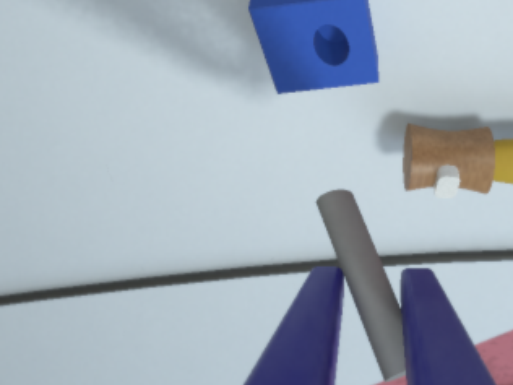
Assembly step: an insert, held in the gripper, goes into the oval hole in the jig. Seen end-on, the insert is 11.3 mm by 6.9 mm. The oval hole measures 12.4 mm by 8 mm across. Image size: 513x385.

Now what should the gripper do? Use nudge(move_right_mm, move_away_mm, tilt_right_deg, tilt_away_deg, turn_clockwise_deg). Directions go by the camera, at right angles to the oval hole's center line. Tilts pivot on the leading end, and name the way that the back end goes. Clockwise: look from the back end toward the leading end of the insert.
nudge(-2.1, -9.3, -23, -15, 18)
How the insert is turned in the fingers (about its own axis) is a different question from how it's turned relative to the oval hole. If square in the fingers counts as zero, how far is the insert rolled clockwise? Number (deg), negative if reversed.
-23
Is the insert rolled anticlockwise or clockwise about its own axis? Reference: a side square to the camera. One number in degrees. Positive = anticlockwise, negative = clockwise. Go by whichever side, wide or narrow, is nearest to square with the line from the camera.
18
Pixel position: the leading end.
(335, 199)
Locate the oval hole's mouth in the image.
(331, 46)
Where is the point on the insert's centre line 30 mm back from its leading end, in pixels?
(395, 349)
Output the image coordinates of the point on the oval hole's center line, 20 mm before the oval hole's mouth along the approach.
(328, 108)
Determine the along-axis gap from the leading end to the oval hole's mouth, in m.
0.0360 m
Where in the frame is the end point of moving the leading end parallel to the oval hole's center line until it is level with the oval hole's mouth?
(338, 76)
